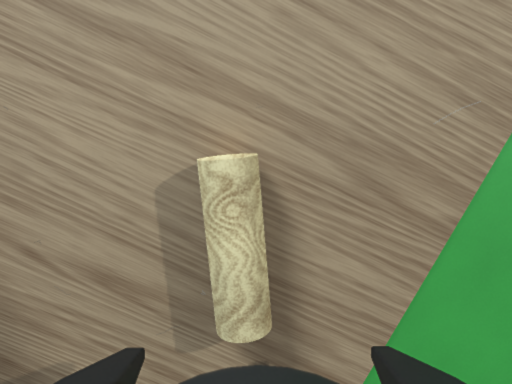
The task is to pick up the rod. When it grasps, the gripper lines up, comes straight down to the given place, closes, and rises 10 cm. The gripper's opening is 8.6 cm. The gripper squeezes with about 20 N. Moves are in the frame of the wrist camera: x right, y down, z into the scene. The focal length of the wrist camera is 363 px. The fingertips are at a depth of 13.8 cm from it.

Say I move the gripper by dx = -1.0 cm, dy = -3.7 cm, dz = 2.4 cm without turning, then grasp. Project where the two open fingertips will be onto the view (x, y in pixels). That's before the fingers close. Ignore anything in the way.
(139, 247) and (332, 246)

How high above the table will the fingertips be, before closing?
0.8 cm

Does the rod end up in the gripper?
Yes
